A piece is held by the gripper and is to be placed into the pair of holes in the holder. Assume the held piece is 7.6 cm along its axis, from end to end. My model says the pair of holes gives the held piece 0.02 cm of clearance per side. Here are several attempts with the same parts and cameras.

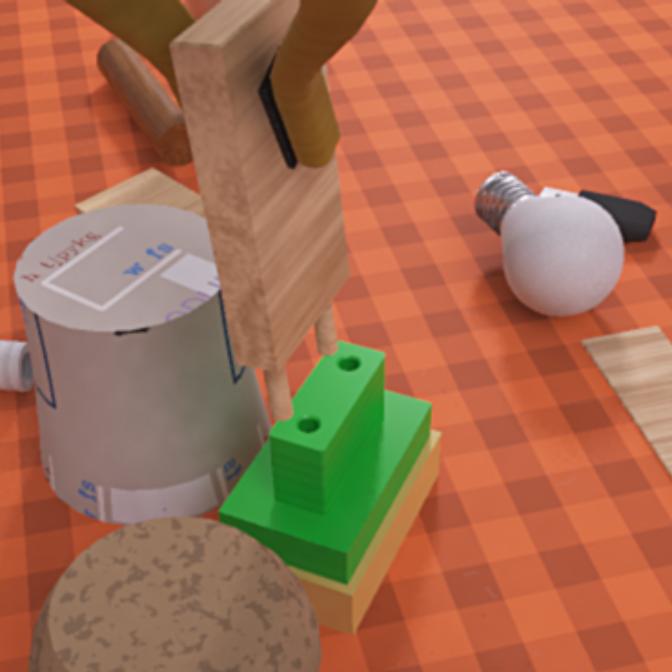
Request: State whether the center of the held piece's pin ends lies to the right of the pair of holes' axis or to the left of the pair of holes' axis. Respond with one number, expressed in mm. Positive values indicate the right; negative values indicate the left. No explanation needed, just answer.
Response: -5
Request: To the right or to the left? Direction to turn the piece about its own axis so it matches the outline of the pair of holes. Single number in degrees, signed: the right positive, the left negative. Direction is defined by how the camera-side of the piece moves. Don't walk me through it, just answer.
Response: 0
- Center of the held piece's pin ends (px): (306, 382)
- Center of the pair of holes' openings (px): (329, 392)
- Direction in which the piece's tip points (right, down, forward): [0.11, 0.72, 0.69]

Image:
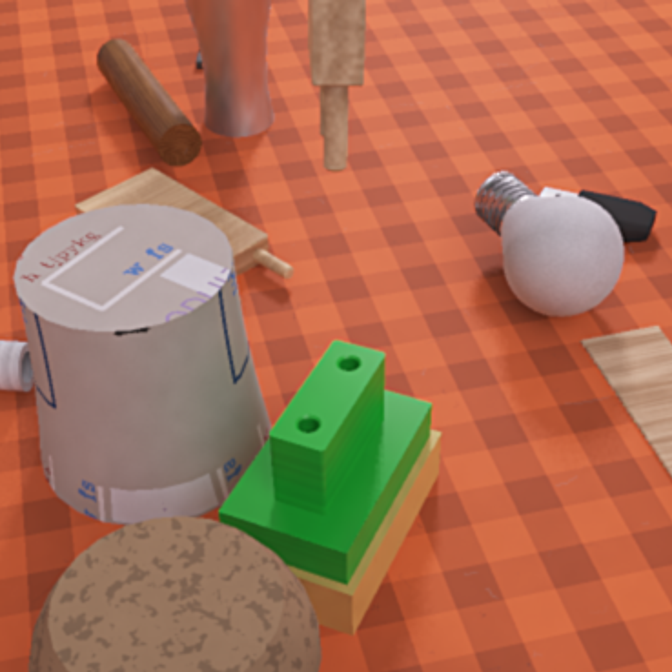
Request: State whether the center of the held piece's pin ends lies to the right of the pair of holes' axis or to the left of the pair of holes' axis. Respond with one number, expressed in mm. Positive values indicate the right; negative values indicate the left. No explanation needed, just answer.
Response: 2
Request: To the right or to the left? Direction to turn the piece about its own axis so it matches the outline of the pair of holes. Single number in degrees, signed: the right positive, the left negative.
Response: -26
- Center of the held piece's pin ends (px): (332, 152)
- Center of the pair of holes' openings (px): (329, 392)
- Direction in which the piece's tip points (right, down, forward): [-0.01, 0.84, 0.54]

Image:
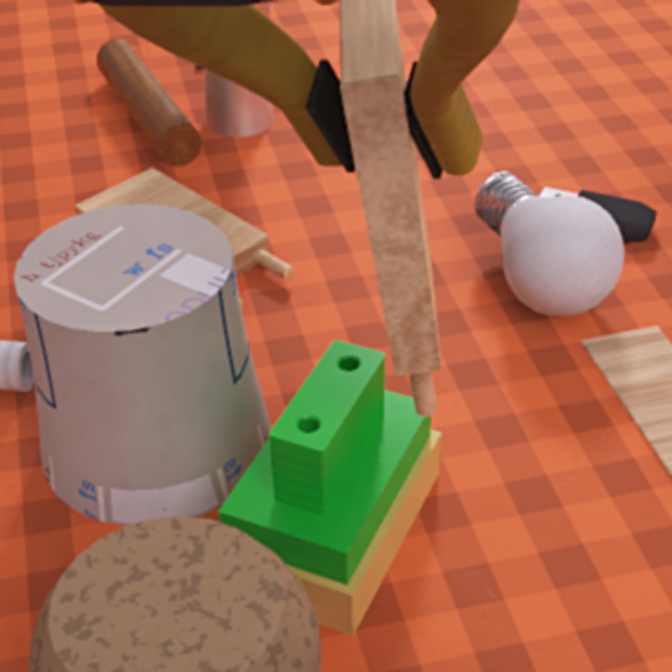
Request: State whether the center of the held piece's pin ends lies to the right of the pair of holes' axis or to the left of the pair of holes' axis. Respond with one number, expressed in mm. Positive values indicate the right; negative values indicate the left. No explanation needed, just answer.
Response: 20
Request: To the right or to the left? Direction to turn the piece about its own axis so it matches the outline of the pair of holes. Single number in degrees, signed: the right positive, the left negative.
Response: -24
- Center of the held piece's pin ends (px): (423, 372)
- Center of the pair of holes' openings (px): (329, 392)
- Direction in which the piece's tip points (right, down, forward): [0.18, 0.63, 0.75]

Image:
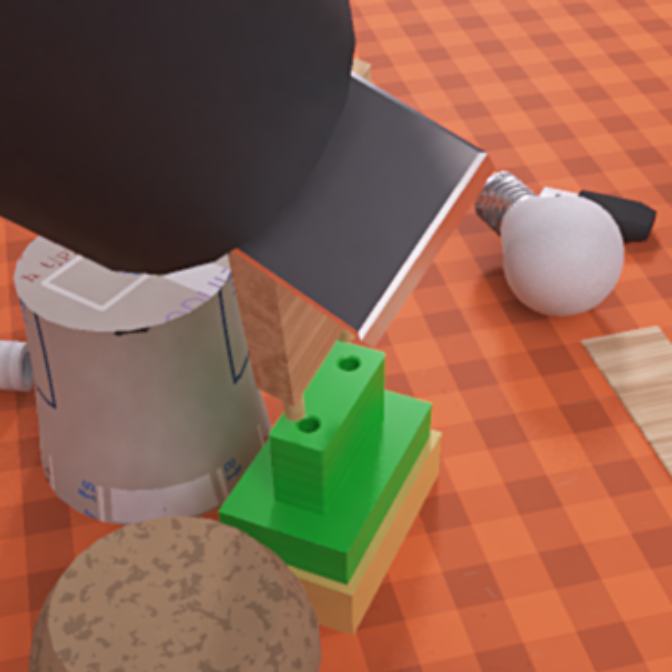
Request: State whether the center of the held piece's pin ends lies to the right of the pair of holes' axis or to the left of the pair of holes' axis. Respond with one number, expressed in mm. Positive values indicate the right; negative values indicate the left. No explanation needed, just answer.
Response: -2
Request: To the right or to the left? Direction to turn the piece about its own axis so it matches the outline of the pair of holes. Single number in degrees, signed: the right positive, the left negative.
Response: 6
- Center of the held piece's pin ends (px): (320, 374)
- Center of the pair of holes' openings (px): (329, 392)
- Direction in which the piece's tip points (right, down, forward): [0.05, 0.41, 0.91]

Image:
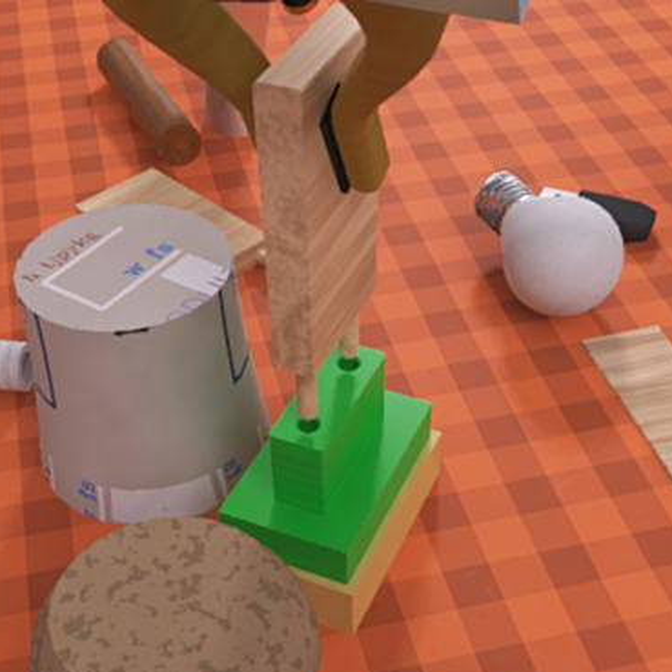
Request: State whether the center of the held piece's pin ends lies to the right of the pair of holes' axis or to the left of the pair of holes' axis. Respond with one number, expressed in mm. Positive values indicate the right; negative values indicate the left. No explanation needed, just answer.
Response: 0
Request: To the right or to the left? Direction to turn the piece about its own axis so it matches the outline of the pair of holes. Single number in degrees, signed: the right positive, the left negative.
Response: 0
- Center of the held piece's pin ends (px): (328, 383)
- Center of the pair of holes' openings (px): (329, 392)
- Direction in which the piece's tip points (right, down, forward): [0.02, 0.69, 0.73]

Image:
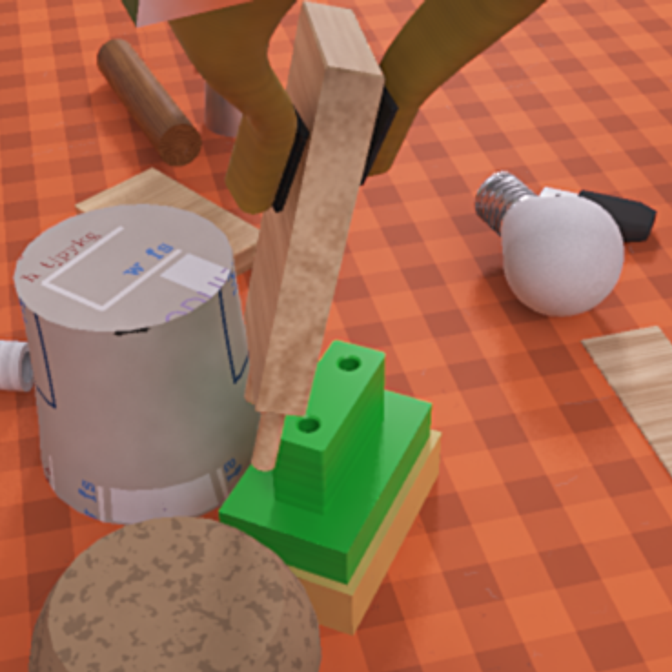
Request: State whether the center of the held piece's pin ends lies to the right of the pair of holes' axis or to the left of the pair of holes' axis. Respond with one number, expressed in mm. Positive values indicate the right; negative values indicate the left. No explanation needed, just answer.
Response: -15
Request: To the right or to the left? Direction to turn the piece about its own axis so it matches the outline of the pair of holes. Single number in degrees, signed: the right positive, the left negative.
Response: -31
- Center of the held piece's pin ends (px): (258, 431)
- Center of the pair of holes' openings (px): (329, 392)
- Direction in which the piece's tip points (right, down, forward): [-0.21, 0.77, 0.60]

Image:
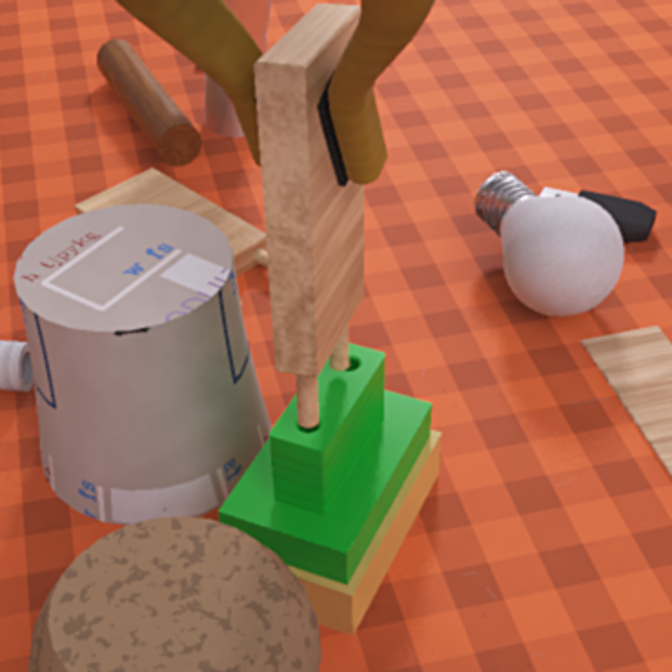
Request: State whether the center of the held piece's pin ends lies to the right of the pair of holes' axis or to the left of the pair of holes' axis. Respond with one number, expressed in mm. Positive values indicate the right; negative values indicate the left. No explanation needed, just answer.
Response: -1
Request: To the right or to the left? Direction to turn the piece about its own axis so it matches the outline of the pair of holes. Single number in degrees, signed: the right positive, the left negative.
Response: -7
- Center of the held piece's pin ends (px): (324, 394)
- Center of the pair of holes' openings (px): (329, 392)
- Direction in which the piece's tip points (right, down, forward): [0.03, 0.77, 0.64]
